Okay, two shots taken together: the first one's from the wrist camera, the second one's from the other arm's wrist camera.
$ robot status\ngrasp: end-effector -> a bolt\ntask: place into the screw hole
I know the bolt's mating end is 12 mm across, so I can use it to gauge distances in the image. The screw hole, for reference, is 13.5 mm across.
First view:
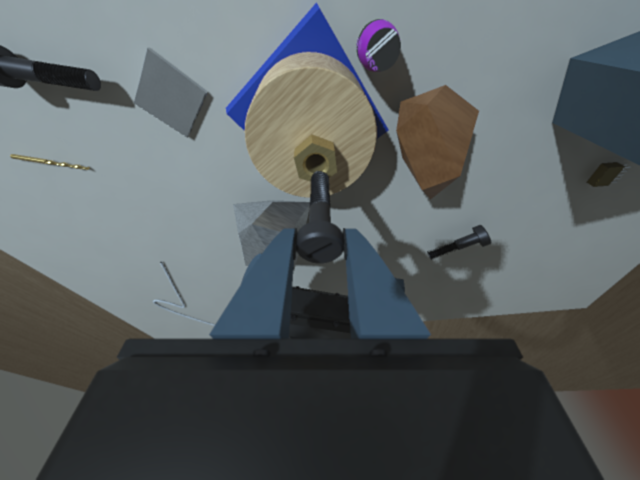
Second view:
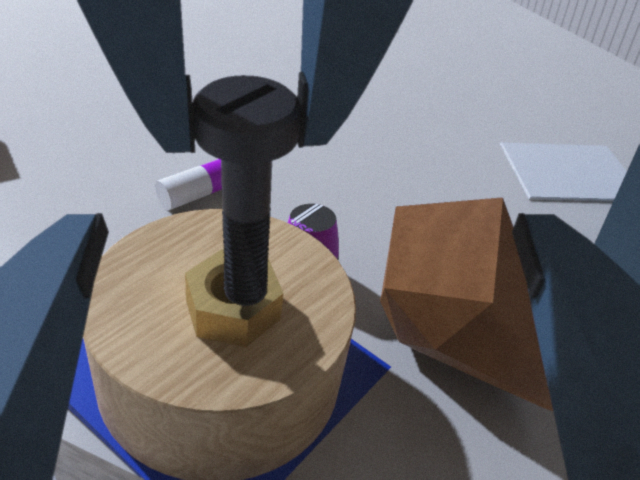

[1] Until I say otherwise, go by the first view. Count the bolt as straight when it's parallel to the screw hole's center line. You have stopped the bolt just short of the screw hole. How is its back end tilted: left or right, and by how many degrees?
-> Left, 2°
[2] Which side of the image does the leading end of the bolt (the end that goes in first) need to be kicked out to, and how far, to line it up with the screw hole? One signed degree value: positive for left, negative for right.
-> 2°
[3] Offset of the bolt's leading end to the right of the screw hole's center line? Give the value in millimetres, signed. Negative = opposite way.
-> 2.1
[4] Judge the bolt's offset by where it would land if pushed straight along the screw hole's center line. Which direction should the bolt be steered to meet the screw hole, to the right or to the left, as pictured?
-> It should be steered to the left.
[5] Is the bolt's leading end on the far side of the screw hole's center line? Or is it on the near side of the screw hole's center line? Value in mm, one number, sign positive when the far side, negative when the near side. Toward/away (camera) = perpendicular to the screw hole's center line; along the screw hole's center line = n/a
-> 7.3
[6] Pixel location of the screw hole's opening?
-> [316, 165]
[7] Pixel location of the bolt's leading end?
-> [320, 178]
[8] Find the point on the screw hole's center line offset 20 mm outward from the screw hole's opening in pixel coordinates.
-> [316, 183]
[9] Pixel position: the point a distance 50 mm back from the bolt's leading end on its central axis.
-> [320, 235]
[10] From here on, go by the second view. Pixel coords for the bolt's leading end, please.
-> [245, 291]
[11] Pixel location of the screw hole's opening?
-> [234, 282]
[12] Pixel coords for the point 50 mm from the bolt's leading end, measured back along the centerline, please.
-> [247, 137]
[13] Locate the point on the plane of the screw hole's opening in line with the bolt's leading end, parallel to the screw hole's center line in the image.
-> [245, 300]
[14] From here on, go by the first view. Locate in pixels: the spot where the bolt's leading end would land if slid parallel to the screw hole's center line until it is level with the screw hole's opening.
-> [319, 175]
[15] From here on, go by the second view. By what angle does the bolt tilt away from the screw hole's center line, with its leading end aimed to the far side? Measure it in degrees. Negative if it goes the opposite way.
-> 1
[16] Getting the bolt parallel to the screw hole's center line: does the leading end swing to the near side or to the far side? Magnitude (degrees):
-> near side, 1°
